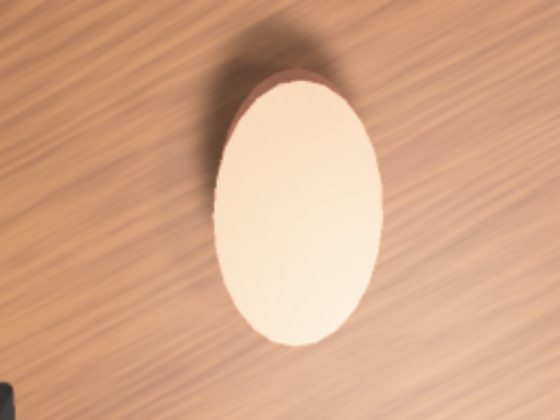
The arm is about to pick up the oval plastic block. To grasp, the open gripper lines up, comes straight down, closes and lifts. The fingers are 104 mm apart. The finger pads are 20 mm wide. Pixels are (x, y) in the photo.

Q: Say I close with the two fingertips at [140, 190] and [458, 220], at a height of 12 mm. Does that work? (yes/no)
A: yes
